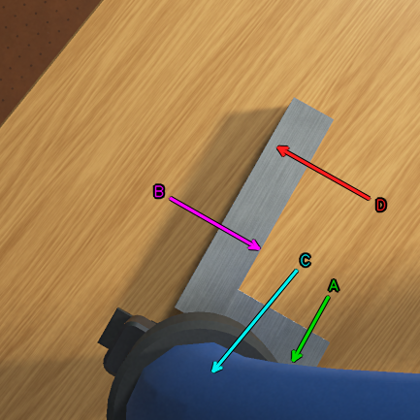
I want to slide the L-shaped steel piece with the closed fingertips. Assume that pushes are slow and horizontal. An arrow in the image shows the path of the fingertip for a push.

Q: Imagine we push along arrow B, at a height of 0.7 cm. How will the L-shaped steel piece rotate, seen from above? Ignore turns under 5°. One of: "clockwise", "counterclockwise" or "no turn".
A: no turn

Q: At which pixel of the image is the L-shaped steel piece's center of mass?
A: [258, 249]

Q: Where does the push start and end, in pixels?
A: From [170, 198] to [258, 248]
